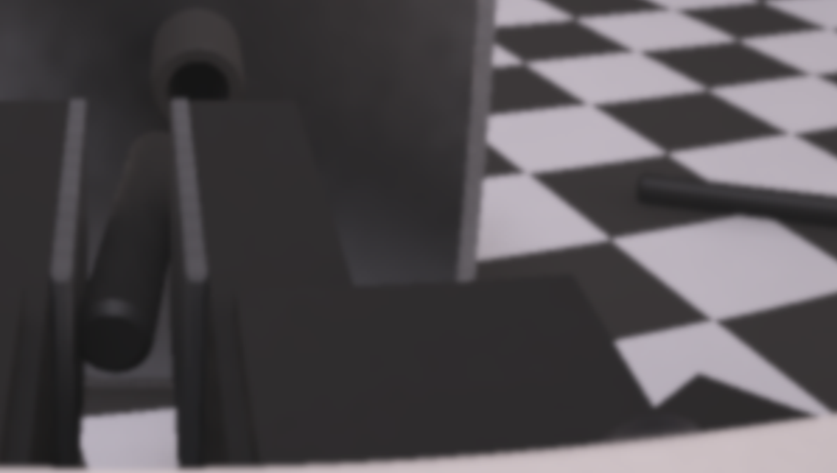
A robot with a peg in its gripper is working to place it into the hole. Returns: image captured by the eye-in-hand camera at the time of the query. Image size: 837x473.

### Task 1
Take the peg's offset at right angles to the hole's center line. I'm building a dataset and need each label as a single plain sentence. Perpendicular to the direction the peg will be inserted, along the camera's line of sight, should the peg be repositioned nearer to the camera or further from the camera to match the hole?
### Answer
It should be repositioned nearer to the camera.
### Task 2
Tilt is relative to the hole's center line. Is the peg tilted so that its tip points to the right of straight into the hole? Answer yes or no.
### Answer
yes
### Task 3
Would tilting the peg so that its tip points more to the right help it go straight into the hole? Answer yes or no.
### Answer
no
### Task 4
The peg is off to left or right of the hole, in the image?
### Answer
Left
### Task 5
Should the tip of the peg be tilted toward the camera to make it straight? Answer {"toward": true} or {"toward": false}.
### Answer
{"toward": true}
